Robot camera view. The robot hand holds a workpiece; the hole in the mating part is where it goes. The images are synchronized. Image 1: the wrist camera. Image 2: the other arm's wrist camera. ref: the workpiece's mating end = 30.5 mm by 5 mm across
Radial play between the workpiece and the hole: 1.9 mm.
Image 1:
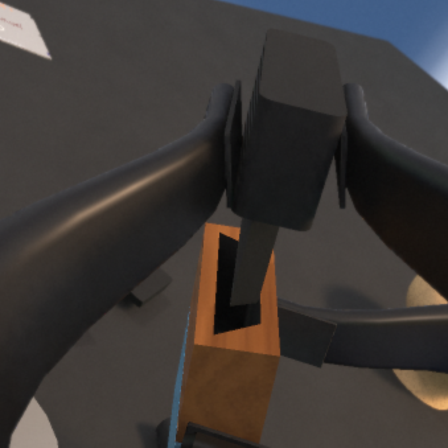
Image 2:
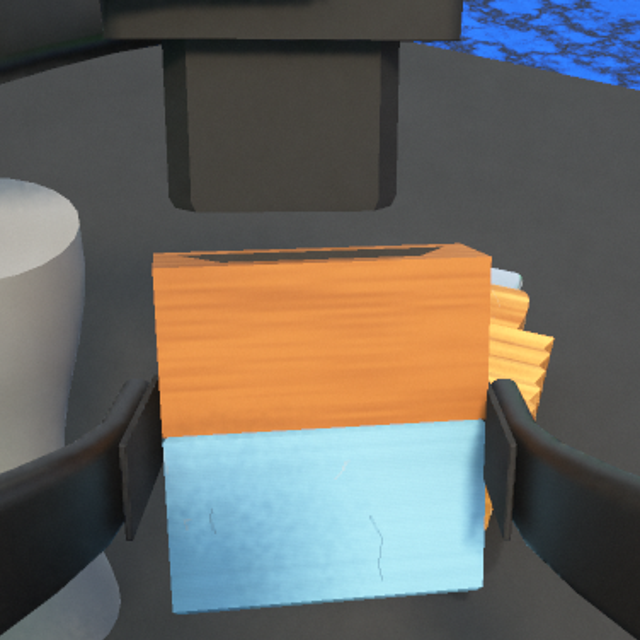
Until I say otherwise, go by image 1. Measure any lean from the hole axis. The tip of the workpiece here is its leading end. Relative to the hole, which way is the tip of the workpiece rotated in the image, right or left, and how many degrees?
Left, 3 degrees
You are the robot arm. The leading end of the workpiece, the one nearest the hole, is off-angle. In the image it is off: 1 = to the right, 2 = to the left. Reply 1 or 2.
2
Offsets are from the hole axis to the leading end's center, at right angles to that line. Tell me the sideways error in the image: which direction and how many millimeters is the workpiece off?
Right, 1.2 mm
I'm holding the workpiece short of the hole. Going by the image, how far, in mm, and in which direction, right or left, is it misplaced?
1.2 mm, right
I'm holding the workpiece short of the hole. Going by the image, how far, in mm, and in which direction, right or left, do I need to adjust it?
1.2 mm, left
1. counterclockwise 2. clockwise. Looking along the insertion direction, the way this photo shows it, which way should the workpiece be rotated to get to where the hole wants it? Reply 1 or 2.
1
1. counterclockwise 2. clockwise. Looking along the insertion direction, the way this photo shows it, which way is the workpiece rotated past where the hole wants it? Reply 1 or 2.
2
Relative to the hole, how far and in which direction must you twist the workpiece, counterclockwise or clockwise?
Twist it 3° counterclockwise.
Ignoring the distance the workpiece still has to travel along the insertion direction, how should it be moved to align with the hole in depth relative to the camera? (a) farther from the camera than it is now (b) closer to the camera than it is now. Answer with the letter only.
a
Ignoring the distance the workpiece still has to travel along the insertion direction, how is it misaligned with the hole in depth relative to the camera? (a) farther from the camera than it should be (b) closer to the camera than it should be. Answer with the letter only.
b
